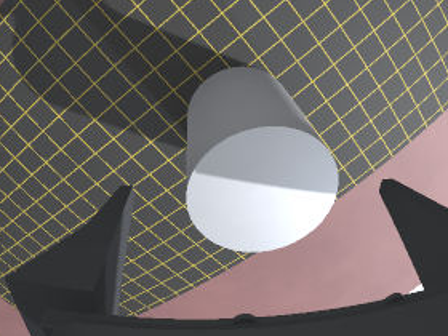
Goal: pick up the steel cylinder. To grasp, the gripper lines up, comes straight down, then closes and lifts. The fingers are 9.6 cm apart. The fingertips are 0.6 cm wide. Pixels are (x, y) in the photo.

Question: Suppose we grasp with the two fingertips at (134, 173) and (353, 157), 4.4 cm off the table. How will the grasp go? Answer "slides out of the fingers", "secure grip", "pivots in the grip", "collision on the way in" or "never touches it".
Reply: secure grip
